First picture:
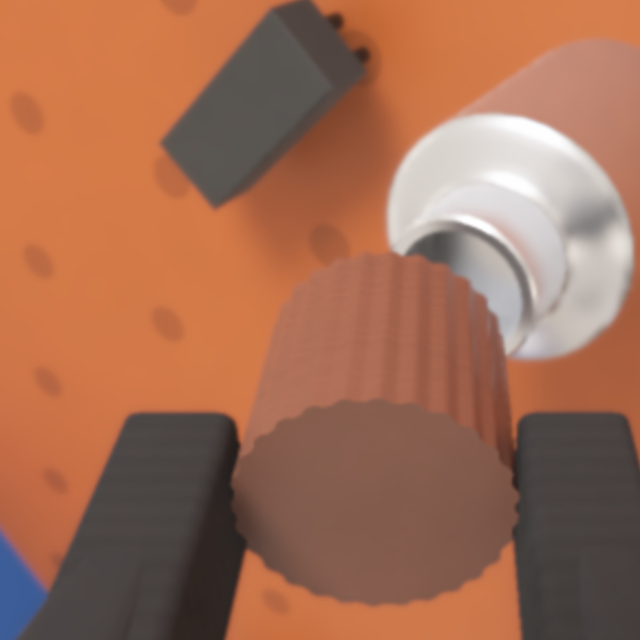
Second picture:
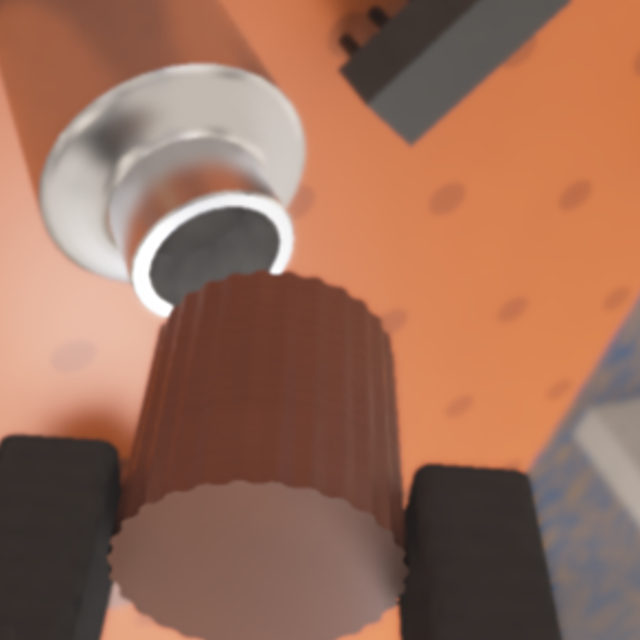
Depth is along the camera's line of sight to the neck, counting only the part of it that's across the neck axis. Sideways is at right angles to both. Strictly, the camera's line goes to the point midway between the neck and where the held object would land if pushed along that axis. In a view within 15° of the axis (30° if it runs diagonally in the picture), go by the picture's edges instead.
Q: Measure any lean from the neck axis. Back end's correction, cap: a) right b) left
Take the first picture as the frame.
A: b
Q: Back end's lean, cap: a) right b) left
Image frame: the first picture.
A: a
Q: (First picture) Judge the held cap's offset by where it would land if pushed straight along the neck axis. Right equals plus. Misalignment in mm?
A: -1.1 mm
